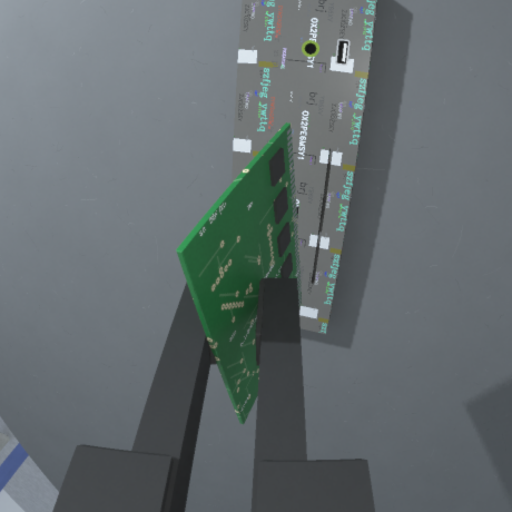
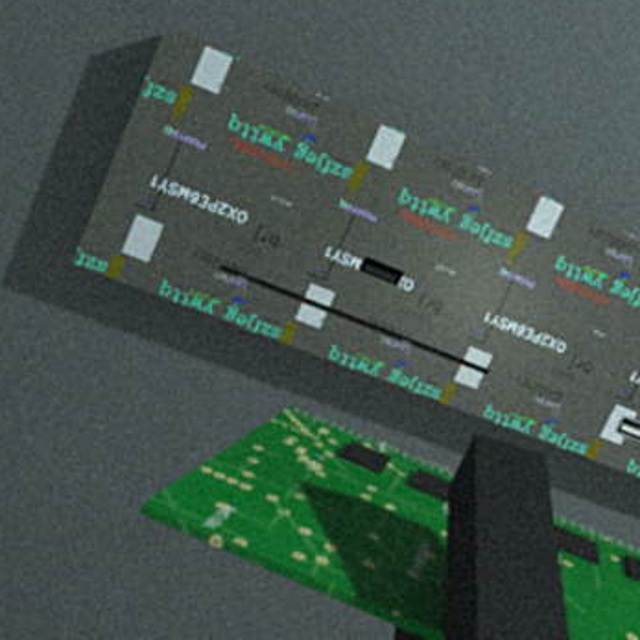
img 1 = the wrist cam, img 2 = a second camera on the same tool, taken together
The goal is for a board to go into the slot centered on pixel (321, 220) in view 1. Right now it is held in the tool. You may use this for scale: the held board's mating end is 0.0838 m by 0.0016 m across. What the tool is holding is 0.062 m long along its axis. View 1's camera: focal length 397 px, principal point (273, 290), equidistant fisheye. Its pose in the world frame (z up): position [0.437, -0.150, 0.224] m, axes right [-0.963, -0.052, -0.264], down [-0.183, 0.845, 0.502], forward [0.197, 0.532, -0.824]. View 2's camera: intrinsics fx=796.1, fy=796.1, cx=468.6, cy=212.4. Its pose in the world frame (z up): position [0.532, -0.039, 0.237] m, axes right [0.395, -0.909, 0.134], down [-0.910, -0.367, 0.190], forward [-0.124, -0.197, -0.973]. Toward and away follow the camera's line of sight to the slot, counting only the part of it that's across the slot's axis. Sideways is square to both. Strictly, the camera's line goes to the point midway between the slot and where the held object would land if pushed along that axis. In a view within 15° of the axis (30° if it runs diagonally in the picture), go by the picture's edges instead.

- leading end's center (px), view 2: (478, 485)
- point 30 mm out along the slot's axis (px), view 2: (358, 359)
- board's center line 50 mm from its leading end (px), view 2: (449, 593)
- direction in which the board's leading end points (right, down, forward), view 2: [0.10, 0.03, 0.99]
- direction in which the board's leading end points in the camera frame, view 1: [0.38, -0.70, 0.60]
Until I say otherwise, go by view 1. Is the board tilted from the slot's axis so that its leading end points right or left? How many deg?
right, 1 degree
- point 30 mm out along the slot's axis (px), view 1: (312, 241)
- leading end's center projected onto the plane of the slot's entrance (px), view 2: (441, 350)
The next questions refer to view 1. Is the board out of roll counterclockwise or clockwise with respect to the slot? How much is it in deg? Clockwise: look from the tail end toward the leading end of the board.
counterclockwise, 4 degrees
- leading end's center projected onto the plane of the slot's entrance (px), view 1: (325, 176)
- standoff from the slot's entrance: 7.64 cm
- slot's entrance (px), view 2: (358, 321)
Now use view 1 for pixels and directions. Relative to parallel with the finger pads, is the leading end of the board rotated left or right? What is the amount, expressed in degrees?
right, 21 degrees
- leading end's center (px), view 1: (295, 227)
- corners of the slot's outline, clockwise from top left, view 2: (226, 266), (484, 367), (481, 373), (224, 272)
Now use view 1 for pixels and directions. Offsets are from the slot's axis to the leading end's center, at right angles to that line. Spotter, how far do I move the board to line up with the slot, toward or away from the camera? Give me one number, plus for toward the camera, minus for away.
-24.5 mm
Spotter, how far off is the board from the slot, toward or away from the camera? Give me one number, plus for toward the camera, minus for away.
+24.5 mm
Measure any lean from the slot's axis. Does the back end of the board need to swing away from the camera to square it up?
No
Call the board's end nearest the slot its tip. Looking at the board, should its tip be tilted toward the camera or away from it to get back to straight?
away
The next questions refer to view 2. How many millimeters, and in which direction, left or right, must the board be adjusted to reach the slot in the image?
22.6 mm, left
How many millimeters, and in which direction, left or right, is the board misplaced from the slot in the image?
22.6 mm, right
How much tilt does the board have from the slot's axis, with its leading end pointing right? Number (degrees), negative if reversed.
11
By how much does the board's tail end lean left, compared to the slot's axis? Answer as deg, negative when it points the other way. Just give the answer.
11
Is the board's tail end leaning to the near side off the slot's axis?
yes
